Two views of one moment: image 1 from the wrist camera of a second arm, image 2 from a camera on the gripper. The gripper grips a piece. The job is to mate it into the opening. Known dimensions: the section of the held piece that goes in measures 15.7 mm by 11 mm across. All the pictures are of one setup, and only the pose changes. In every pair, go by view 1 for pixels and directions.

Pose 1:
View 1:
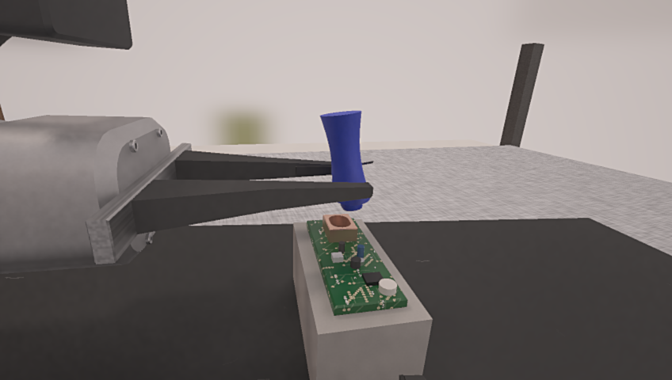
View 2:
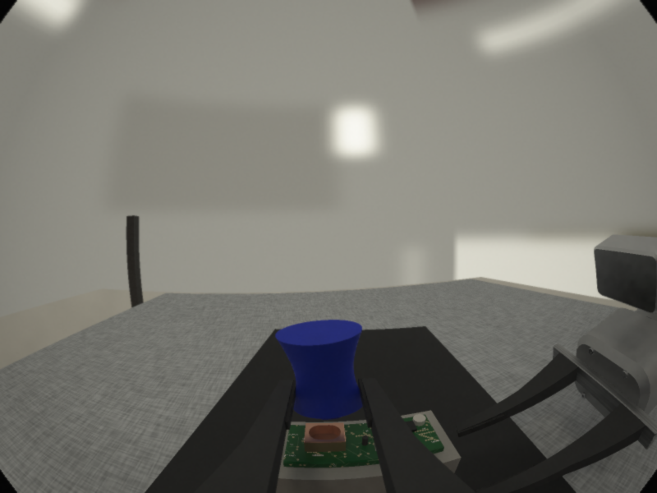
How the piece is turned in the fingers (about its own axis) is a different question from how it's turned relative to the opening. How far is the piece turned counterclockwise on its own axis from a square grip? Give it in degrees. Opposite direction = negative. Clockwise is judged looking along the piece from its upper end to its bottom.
0

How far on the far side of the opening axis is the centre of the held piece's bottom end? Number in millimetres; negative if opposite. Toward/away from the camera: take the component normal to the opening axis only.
-1.4

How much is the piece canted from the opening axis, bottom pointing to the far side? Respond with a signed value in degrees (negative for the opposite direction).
-2

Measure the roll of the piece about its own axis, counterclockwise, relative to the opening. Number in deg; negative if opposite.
0
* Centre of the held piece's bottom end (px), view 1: (351, 206)
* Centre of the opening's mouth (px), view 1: (339, 221)

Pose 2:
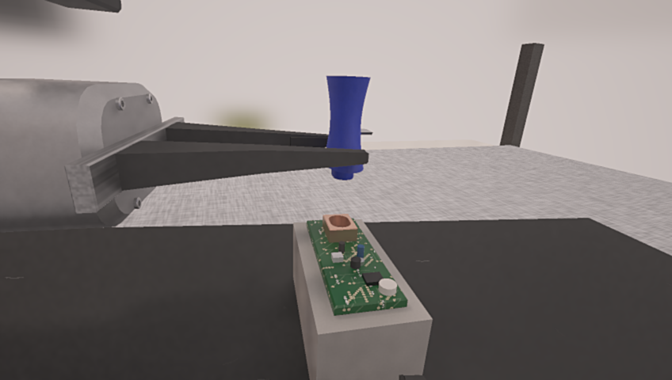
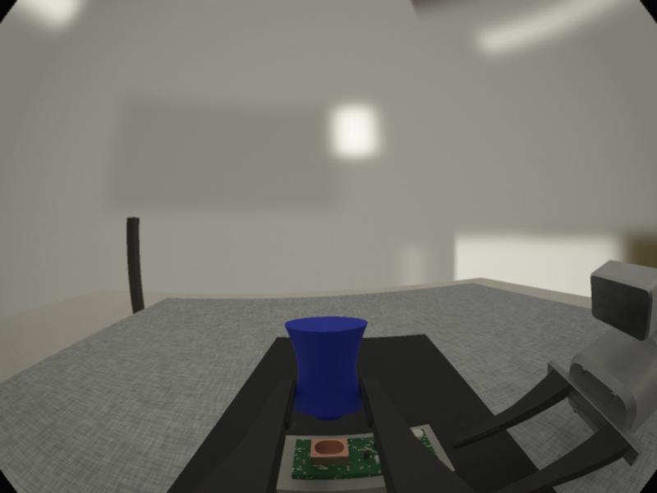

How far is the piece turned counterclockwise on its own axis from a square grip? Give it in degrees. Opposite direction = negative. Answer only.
0

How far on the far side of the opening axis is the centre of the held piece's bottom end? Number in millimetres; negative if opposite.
0.0

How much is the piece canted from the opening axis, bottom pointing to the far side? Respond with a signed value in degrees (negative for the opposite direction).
0

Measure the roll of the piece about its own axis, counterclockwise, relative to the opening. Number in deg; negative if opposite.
0
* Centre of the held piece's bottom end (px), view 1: (342, 176)
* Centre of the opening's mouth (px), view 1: (339, 221)

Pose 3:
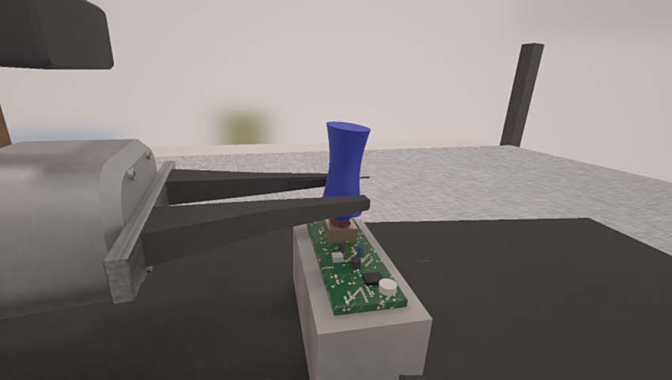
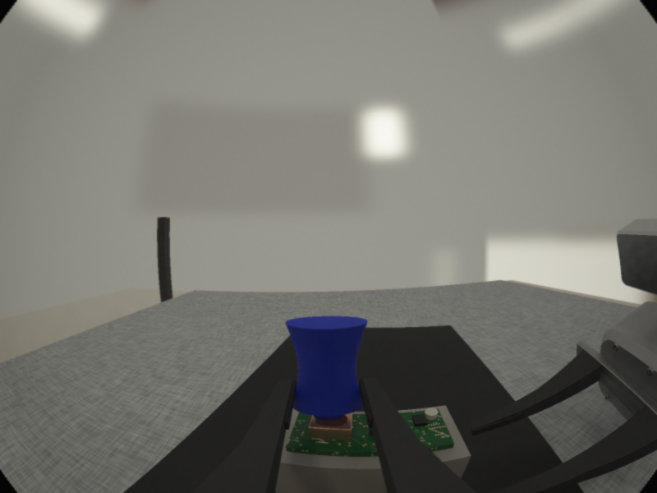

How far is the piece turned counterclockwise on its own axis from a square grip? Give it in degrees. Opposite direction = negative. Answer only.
0

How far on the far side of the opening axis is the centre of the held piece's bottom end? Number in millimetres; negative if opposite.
+1.7

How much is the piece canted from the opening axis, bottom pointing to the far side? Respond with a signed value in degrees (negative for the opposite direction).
0

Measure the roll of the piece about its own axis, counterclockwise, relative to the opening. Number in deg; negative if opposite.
+7
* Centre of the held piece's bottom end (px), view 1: (340, 215)
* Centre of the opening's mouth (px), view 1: (339, 221)
